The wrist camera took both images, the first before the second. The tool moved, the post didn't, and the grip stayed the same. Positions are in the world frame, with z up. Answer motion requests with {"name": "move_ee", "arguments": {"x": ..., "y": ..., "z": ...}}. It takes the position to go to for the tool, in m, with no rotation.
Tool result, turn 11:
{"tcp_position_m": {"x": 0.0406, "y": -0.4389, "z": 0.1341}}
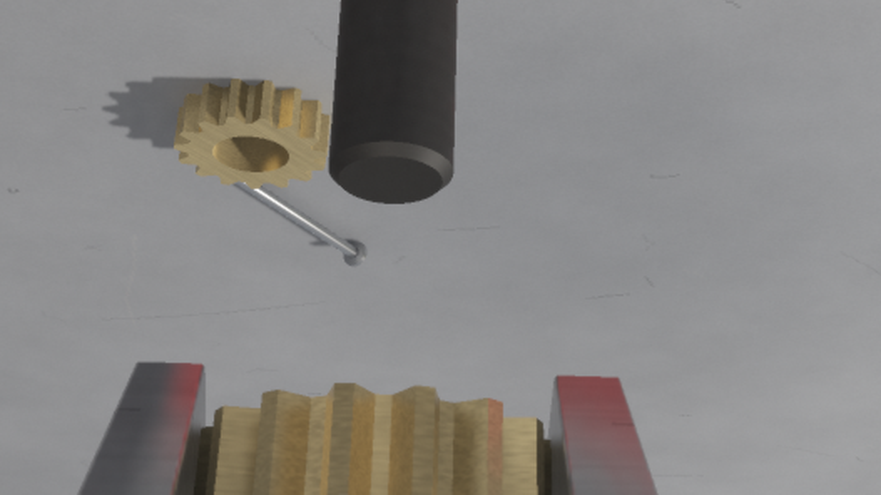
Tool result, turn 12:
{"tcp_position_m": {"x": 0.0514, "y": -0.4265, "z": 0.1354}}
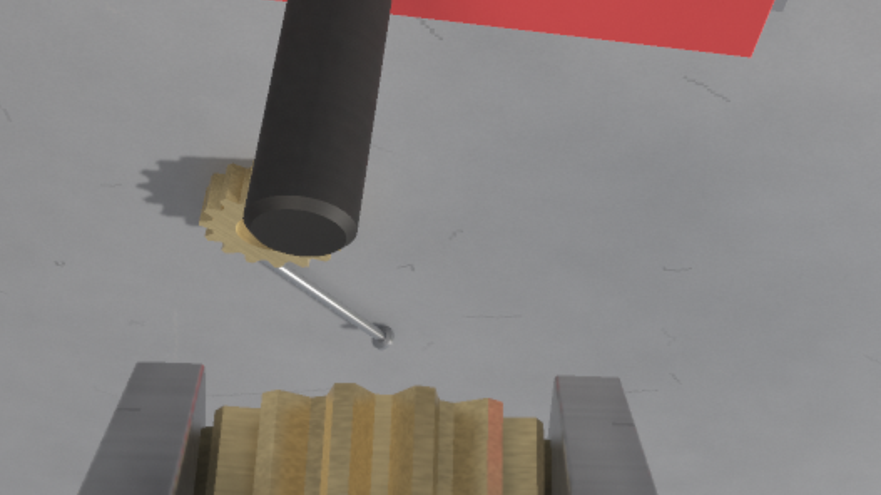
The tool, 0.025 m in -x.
{"name": "move_ee", "arguments": {"x": 0.0264, "y": -0.4265, "z": 0.1354}}
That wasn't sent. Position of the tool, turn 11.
{"x": 0.0406, "y": -0.4389, "z": 0.1341}
